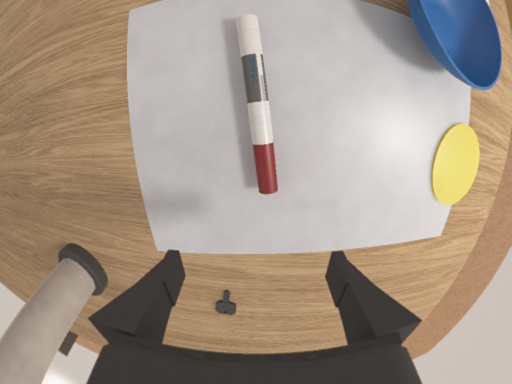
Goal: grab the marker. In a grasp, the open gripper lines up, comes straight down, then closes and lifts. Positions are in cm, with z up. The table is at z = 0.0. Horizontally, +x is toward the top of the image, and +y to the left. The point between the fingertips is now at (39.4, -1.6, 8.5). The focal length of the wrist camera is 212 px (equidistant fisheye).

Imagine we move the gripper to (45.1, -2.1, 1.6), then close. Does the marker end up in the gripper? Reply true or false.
false

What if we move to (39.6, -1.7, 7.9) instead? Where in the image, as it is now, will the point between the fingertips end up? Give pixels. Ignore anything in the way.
(256, 257)

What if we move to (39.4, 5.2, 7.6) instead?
(146, 251)

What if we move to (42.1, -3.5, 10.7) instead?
(304, 254)
